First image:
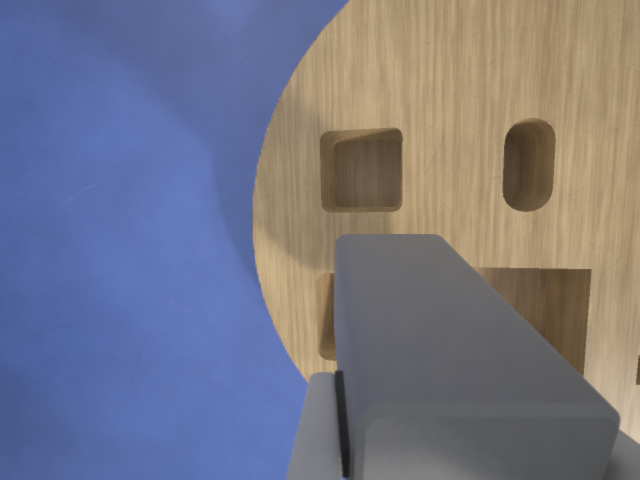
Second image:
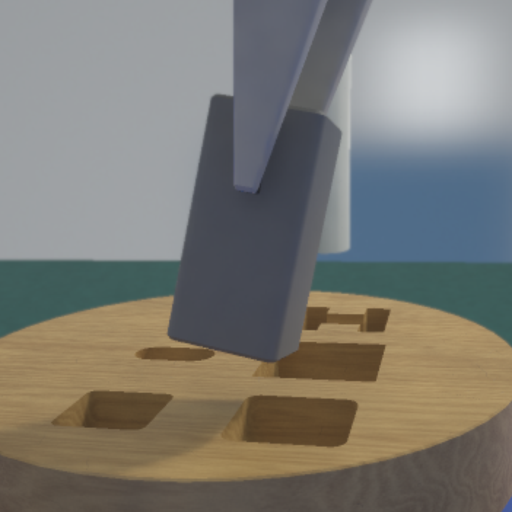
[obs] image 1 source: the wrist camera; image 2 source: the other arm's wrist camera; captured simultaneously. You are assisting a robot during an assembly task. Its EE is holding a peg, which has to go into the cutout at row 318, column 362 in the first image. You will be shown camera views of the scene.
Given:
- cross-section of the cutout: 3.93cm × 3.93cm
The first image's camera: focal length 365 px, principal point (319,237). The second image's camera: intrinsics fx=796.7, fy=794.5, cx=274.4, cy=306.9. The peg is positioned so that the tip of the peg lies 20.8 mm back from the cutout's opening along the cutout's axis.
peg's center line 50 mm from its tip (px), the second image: (263,198)
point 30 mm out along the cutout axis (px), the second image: (290,329)
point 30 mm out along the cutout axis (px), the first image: (354,349)
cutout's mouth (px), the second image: (292,418)
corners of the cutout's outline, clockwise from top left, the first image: (315,272), (410,274), (409,366), (317,359)

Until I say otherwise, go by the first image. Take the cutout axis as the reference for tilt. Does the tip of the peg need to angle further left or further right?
Further right
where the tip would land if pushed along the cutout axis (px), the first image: (387,270)

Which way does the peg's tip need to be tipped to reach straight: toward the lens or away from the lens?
Away from the lens, by 9.0°.

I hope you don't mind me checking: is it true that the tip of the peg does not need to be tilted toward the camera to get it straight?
Yes
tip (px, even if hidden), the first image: (386,283)
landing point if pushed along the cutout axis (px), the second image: (237,403)
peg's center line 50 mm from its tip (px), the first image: (425,380)

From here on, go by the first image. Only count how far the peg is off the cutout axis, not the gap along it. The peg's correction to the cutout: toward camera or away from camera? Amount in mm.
Away from camera, 22.8 mm.
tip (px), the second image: (234,345)

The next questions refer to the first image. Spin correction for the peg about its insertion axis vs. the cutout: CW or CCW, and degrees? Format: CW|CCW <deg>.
CCW 2.5
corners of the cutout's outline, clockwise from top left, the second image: (248,394), (360,400), (345,448), (216,439)
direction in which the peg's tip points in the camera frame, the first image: [0.00, -0.32, 0.95]

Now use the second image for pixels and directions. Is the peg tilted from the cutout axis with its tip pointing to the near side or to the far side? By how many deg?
near side, 8.1°

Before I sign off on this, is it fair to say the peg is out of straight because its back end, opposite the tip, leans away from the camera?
Yes
